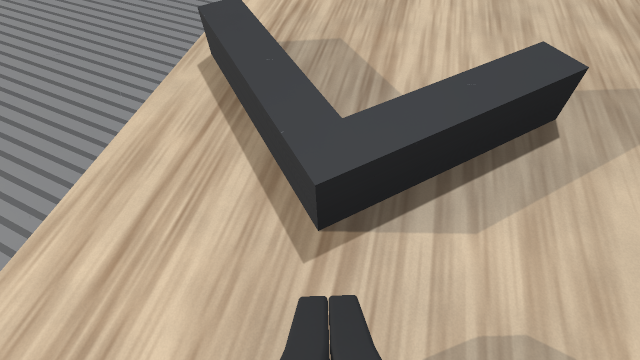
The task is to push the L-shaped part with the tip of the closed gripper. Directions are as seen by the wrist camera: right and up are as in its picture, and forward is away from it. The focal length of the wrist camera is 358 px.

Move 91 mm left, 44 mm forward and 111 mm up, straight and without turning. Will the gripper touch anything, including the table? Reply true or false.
false

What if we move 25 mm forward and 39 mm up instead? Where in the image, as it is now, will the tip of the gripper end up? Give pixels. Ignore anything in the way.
(327, 199)

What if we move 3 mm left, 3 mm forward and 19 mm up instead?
(318, 263)
